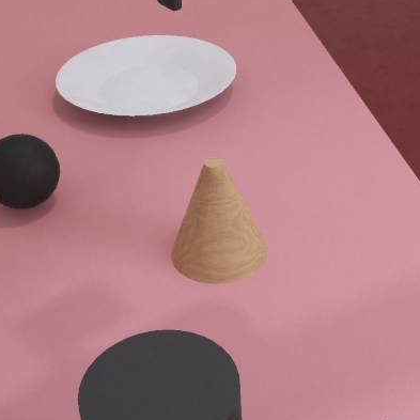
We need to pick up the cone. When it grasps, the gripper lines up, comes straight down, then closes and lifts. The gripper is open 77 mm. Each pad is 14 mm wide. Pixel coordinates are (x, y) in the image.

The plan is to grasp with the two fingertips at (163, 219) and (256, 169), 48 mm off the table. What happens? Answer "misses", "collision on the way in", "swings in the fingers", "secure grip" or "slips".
secure grip
